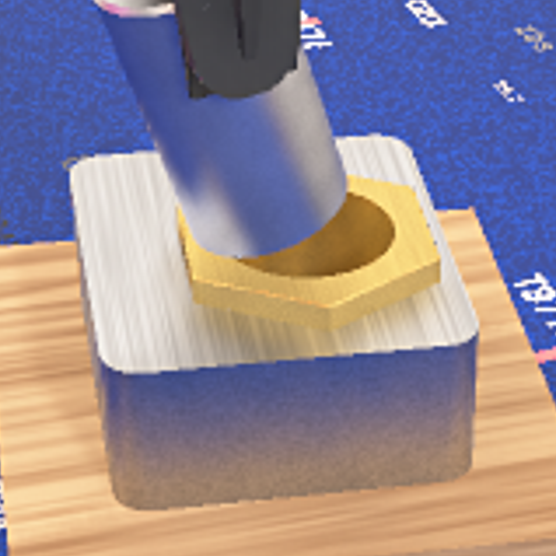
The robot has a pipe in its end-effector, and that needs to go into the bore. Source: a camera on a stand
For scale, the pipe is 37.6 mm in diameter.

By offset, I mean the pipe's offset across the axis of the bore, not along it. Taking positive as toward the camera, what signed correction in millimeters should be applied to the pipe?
-12.9 mm

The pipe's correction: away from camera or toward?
Away from the camera.

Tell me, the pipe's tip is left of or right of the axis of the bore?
Left

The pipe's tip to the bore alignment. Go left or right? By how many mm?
Right, 8.6 mm

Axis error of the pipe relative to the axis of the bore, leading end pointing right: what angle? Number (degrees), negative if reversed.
+16

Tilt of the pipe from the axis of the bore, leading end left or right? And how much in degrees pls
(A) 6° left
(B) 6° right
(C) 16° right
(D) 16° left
C

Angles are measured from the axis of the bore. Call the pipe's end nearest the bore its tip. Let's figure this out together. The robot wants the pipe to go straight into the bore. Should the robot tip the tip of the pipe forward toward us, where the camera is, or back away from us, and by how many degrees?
Forward toward us, 6 degrees.

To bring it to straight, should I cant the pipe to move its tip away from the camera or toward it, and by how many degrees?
Tip toward the camera, 6°
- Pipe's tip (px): [268, 202]
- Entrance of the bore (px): [306, 230]
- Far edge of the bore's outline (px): [305, 186]
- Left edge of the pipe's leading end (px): [189, 222]
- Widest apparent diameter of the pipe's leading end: 166 px
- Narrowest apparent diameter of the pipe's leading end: 96 px
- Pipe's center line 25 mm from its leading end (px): [232, 109]
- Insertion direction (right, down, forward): [-0.02, 0.71, 0.71]
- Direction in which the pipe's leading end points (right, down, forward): [0.26, 0.59, 0.76]

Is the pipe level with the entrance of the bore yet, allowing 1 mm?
No
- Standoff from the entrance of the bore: 14.5 mm
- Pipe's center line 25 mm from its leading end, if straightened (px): [265, 98]
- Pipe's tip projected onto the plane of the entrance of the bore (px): [269, 259]
